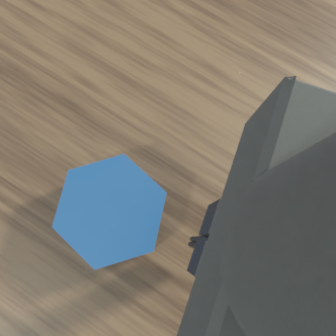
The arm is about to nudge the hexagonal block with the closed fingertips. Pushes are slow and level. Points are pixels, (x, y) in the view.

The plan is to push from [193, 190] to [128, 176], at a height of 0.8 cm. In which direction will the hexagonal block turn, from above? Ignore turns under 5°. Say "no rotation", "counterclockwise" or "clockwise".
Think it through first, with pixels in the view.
In the view, it goes mostly left.
The center of mass is at [112, 211].
The push's line passes above the center of mass.
Pushing left, above the center of mass, turns it counterclockwise.
Answer: counterclockwise
